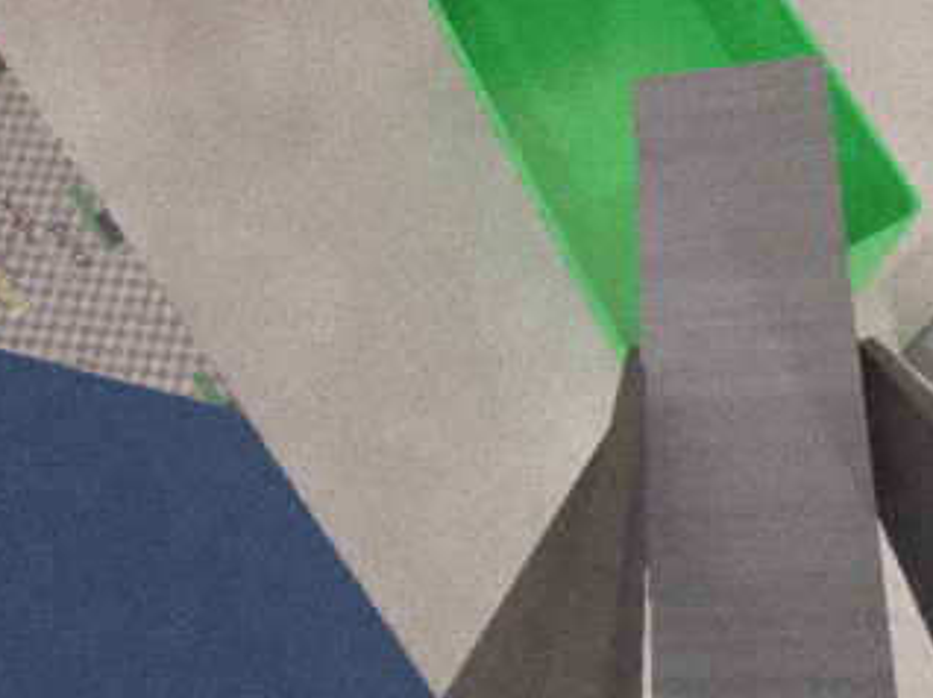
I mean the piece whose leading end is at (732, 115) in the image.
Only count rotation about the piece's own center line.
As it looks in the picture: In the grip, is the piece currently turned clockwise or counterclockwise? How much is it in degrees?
7° counterclockwise

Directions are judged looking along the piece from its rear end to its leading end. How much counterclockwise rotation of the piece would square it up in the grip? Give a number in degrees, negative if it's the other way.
-7

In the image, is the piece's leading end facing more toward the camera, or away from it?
away
